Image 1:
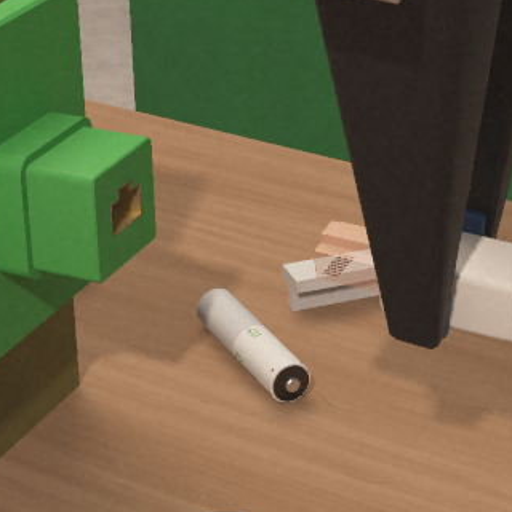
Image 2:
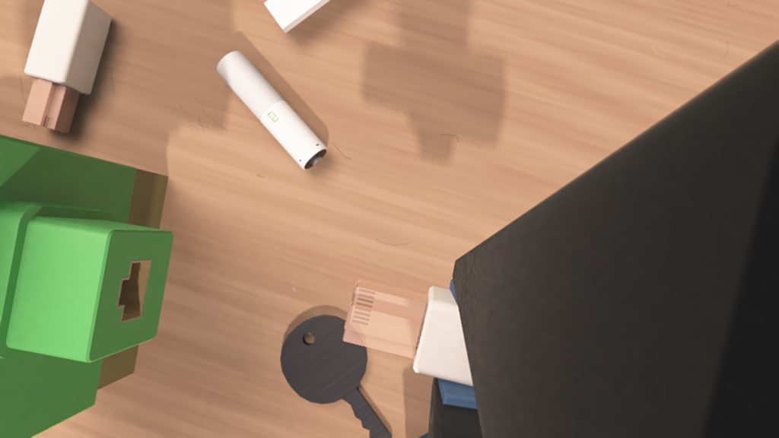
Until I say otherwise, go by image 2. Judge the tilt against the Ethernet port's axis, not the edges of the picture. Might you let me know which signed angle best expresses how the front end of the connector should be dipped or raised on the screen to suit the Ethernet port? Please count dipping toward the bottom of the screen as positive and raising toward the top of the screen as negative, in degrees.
+4°
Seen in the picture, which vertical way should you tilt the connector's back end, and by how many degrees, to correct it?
Up, 4°
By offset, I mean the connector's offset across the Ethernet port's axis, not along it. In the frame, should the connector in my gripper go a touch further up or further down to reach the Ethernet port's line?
down
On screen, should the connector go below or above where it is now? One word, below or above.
below
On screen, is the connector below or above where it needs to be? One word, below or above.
above
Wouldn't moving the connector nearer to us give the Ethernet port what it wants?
Yes
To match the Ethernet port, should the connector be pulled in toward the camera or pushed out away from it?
Pulled in
